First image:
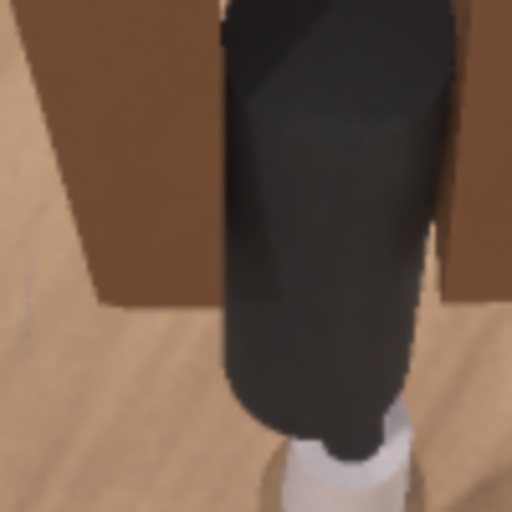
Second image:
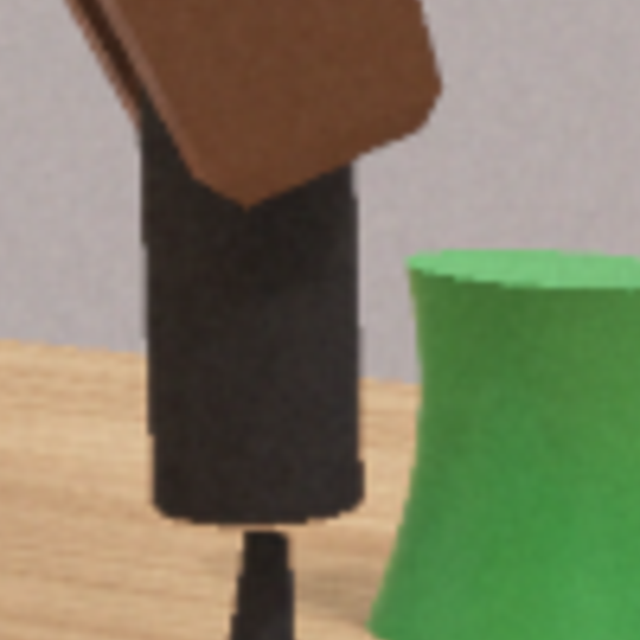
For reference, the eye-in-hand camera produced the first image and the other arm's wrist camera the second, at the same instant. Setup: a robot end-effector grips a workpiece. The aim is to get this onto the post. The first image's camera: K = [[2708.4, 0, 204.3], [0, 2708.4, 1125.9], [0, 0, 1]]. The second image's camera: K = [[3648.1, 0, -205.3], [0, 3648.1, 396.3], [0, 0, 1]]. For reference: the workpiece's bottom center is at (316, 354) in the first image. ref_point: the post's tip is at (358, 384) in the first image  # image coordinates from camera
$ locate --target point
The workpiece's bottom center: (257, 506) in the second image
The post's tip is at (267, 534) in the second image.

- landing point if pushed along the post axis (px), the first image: (315, 367)
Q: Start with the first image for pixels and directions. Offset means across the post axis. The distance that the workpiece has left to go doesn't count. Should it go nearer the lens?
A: Yes
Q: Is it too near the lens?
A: No
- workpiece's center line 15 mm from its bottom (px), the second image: (249, 238)
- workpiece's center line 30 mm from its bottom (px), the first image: (334, 95)
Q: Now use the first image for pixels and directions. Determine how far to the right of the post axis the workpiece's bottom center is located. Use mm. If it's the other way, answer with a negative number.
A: -2.8
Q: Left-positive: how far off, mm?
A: 2.8 mm
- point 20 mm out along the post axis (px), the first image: (376, 256)
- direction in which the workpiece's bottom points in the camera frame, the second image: [0.05, 0.98, 0.17]
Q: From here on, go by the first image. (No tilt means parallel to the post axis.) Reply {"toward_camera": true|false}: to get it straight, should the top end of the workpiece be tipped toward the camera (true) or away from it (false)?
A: {"toward_camera": true}
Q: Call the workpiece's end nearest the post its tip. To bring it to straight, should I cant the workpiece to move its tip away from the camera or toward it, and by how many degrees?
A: Tip away from the camera, 5°
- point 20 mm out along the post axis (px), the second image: (286, 181)
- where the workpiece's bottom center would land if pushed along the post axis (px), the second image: (255, 544)
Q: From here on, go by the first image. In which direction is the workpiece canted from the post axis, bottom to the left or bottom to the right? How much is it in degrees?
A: right, 1°
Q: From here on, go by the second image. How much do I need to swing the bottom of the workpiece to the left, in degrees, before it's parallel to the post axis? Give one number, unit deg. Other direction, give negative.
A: 5
